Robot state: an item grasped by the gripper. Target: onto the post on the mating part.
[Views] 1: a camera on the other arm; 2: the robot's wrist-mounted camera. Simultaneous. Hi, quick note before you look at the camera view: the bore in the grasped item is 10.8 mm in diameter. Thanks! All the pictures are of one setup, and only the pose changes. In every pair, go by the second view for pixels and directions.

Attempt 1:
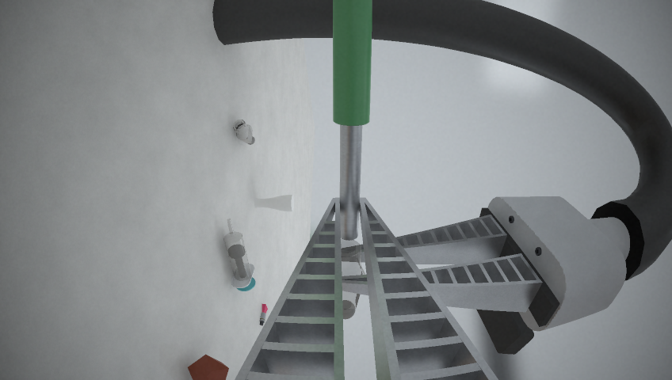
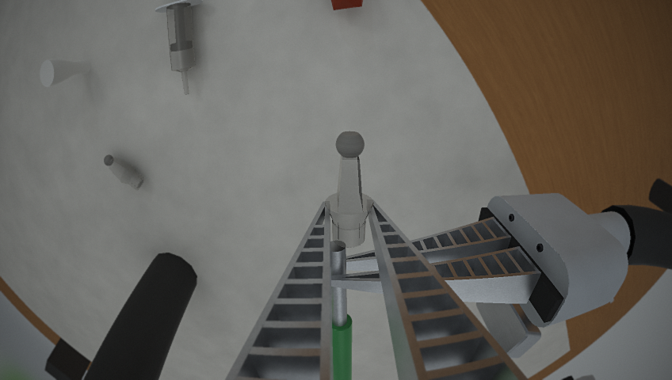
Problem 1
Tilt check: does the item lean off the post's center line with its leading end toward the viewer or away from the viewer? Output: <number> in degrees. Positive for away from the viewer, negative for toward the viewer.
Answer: 1

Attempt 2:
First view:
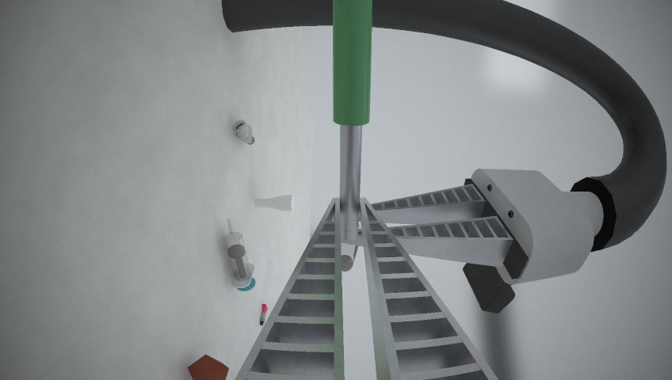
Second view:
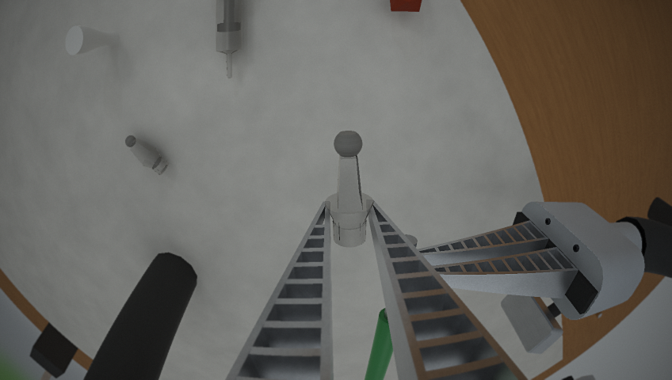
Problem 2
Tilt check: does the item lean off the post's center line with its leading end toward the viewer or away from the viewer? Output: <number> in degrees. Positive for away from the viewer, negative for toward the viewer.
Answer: 1

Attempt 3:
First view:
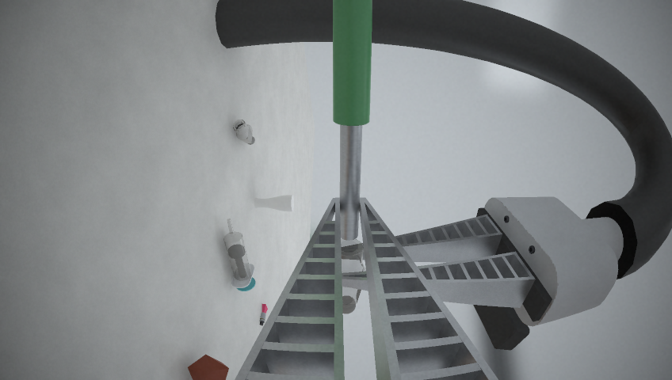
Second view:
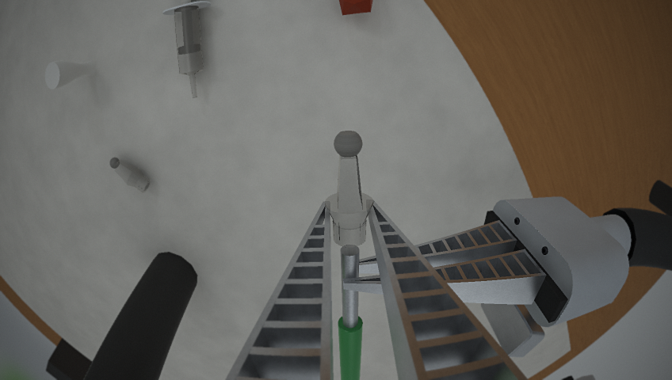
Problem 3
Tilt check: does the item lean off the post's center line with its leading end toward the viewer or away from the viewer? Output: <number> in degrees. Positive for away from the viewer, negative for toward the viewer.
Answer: 0
